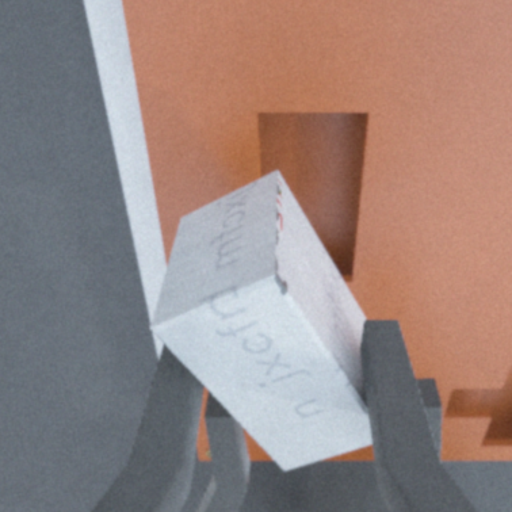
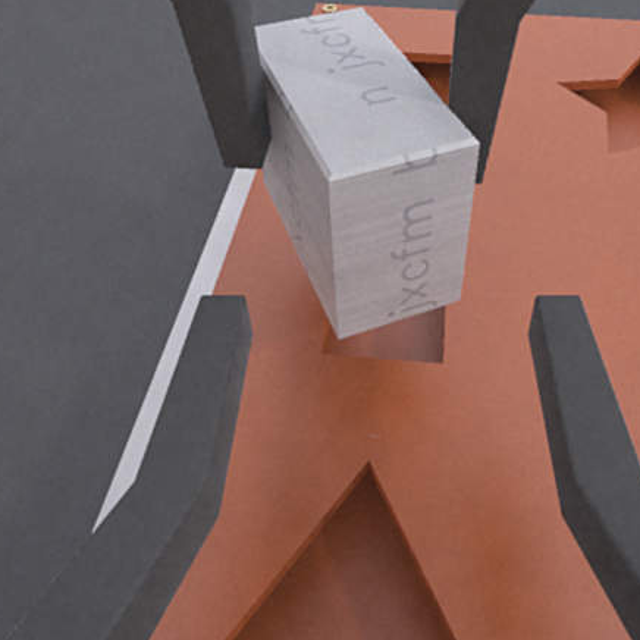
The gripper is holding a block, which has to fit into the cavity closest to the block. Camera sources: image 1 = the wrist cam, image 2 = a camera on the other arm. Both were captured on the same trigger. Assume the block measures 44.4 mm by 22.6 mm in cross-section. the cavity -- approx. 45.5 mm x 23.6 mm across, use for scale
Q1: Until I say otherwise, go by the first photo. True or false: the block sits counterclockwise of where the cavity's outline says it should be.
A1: True.
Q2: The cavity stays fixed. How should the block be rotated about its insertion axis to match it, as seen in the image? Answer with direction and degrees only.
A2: clockwise 28 degrees
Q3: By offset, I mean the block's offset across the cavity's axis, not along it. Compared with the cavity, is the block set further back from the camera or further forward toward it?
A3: Further back
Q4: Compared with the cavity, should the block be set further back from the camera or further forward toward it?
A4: Further forward
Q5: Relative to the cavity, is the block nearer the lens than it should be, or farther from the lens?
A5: Farther
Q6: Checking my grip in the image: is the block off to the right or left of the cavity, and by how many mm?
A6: Left, 7.1 mm
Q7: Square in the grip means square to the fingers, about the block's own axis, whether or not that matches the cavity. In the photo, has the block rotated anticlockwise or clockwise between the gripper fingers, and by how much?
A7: It has rotated 28° anticlockwise between the fingers.
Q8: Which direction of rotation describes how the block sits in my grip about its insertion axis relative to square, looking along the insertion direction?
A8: Counterclockwise
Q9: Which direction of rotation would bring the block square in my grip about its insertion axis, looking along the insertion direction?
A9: Clockwise
